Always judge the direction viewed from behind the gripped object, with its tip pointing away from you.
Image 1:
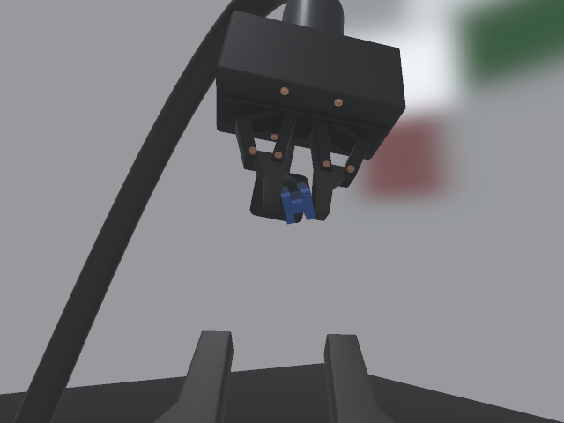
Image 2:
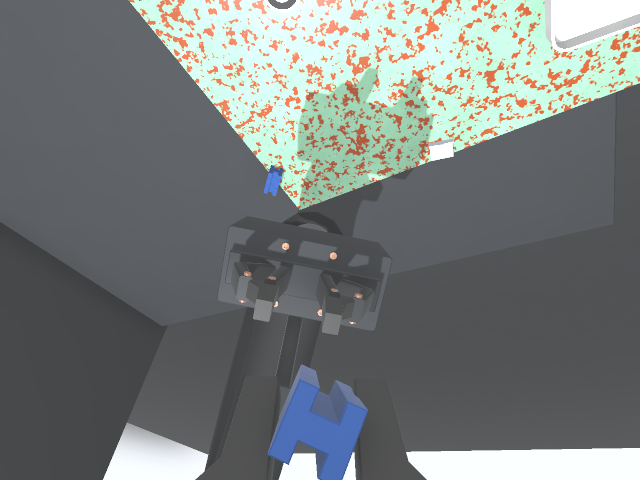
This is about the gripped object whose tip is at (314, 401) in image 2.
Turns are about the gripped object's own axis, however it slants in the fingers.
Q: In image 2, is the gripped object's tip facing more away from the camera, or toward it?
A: Away
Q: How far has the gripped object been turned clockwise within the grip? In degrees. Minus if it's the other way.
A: +22.2
